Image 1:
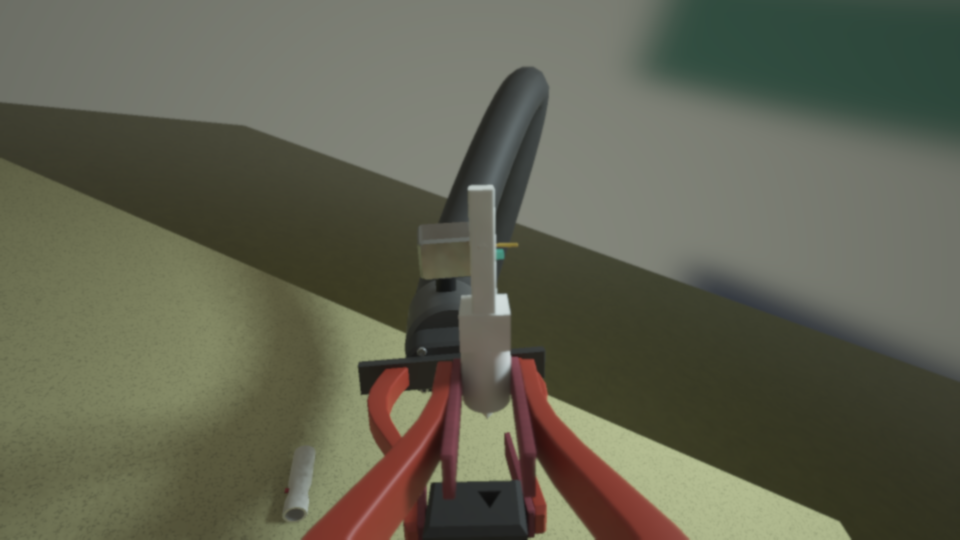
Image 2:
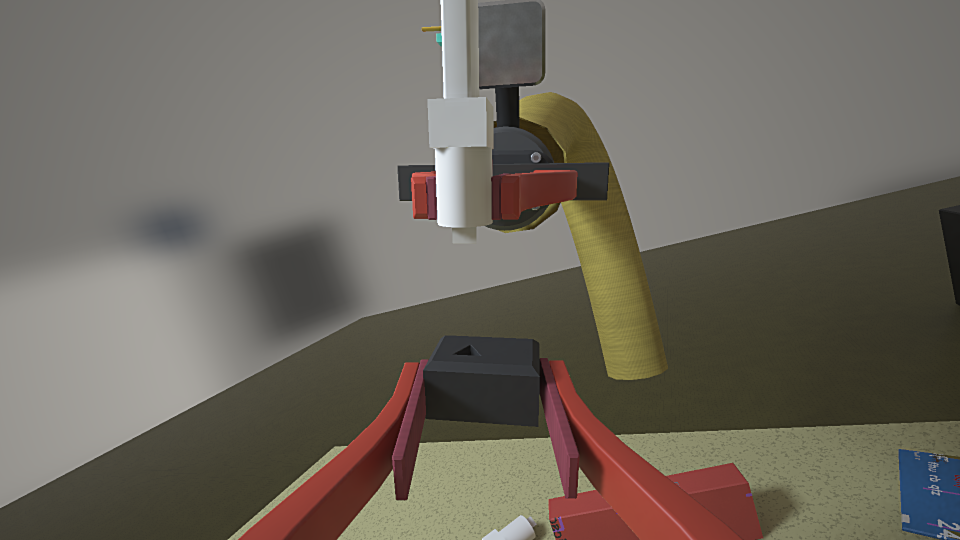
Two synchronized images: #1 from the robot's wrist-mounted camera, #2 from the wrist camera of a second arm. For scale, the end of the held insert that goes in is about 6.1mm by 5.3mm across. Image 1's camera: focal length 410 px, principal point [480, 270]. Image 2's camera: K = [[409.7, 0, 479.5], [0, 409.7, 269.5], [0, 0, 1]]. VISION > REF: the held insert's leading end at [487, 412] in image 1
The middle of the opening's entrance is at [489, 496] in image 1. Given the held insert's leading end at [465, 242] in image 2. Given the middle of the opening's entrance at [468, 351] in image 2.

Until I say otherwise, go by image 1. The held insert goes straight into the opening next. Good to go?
Yes. It's lined up and straight, so guide it straight in.
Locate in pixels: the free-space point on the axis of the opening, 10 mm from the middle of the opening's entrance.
[488, 469]
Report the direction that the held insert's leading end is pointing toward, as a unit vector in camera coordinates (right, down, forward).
[0.03, 0.96, 0.27]
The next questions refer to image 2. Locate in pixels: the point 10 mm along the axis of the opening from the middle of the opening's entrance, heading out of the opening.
[467, 316]
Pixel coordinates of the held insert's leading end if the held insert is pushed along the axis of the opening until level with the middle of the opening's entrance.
[468, 351]
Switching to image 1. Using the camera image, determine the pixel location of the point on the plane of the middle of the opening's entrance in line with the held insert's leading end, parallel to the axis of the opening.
[489, 496]
